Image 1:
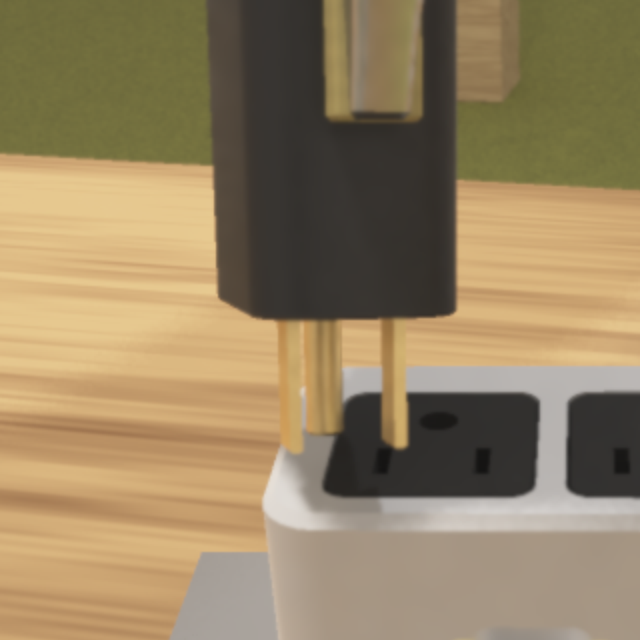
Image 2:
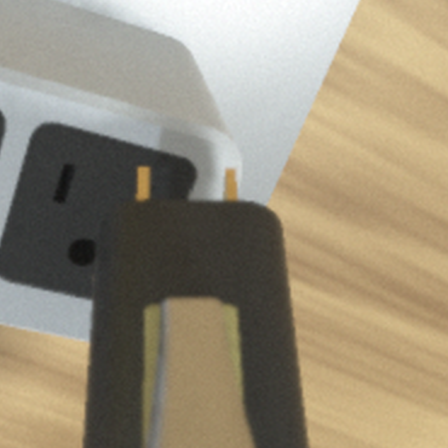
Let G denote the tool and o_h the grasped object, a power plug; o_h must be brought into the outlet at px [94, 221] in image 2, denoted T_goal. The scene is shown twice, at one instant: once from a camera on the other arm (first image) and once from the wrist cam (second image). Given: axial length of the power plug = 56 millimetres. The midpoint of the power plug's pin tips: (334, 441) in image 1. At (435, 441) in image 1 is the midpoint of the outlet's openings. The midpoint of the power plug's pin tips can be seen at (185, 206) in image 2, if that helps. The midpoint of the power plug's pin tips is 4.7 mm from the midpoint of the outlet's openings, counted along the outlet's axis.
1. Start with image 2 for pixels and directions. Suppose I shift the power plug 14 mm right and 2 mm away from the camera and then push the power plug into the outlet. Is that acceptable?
Not yet. That move goes the wrong way. Tilt the power plug's back end 9.6° right and 15.9° toward the camera, pivoting on its leading end. Twist it 20.3° clockwise, as seen from its back end. Move the power plug 14 mm left and 2 mm away from the camera. Then push it straight in.
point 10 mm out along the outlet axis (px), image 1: (431, 371)
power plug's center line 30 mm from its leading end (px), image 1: (329, 191)
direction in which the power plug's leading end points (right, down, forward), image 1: [0.00, 0.96, 0.27]
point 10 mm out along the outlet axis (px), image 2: (98, 253)
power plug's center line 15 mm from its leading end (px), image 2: (187, 281)
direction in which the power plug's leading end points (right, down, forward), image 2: [0.00, -0.77, 0.64]
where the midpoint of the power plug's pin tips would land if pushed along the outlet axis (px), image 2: (181, 192)
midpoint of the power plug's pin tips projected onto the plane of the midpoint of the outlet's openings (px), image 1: (337, 474)
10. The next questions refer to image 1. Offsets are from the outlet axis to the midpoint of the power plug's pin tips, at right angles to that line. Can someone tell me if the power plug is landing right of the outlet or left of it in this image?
It's landing left of it.
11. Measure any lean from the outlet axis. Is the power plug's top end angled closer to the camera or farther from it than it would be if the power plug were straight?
It's angled farther from the camera.
